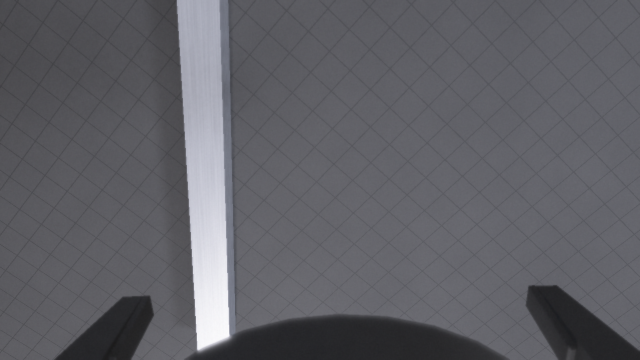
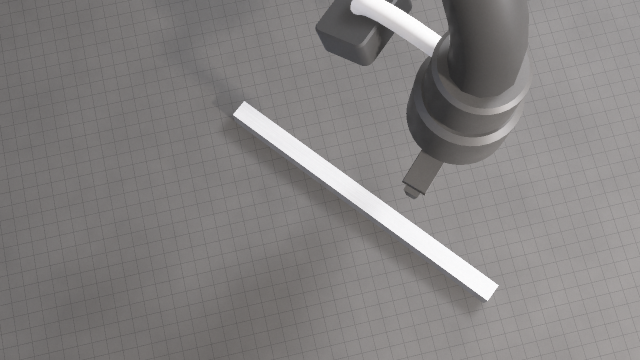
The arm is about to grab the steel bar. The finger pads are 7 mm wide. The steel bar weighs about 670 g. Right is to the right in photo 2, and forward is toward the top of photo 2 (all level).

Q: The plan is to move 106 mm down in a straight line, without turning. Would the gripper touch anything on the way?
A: Yes
